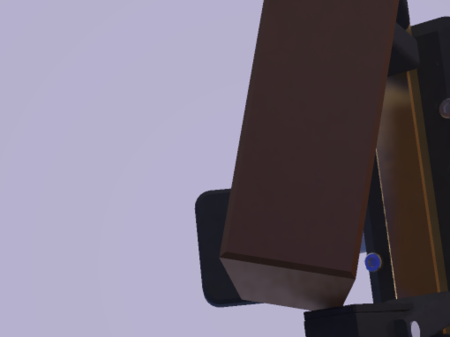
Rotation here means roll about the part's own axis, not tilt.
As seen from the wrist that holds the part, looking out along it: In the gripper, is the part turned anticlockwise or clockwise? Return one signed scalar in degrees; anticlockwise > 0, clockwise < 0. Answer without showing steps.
+16
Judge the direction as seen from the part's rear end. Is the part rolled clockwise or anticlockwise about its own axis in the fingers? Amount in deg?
16 degrees anticlockwise
